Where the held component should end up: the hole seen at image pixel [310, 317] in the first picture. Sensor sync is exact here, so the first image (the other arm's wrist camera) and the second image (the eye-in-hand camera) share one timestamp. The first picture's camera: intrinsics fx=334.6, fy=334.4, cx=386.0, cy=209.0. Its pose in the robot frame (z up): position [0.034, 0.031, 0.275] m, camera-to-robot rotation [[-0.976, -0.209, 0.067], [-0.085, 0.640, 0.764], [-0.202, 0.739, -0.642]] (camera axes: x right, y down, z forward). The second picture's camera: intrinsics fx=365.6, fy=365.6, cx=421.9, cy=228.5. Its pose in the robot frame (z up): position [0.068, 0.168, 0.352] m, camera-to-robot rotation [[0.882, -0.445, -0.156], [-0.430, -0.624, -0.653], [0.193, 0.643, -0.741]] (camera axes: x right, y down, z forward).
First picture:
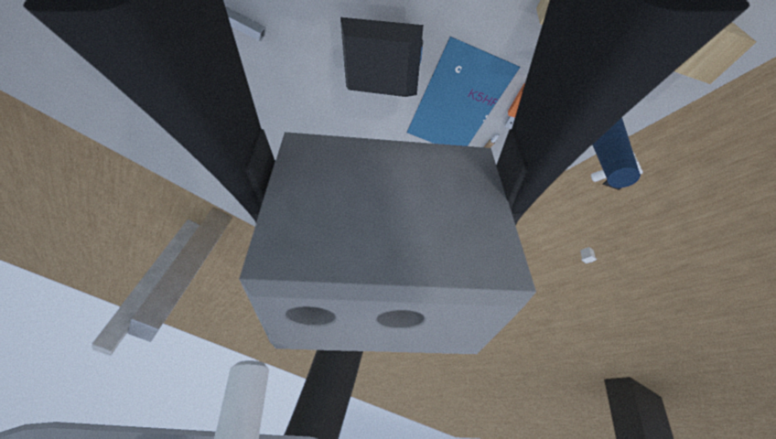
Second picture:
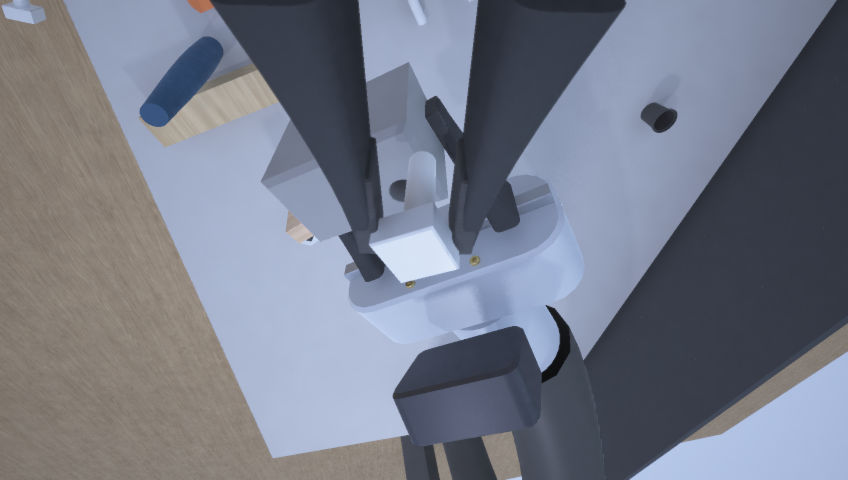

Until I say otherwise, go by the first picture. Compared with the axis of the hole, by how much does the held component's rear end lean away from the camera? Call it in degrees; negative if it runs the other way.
1

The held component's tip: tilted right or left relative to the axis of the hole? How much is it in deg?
left, 3°

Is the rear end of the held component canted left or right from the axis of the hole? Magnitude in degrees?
right, 3°

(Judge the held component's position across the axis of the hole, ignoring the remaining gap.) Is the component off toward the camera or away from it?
away

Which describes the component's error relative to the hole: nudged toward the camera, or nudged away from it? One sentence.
It's nudged away from the camera.

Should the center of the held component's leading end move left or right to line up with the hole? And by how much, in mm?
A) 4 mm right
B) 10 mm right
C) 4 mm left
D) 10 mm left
B

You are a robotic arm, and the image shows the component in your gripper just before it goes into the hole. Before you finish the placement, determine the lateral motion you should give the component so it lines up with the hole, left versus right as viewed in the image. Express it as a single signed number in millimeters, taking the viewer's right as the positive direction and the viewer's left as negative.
+10 mm

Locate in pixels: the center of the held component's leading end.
x=250, y=364

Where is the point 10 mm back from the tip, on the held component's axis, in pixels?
x=240, y=418

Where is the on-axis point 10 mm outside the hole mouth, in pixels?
x=302, y=371

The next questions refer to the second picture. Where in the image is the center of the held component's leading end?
x=422, y=160

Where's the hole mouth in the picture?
x=403, y=191

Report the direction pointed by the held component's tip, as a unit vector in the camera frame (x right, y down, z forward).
[0.05, -0.72, 0.69]

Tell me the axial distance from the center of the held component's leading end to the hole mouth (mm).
6 mm

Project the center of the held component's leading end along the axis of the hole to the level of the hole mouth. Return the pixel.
x=422, y=149

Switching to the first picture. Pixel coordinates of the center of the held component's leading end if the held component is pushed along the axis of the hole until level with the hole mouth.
x=257, y=337
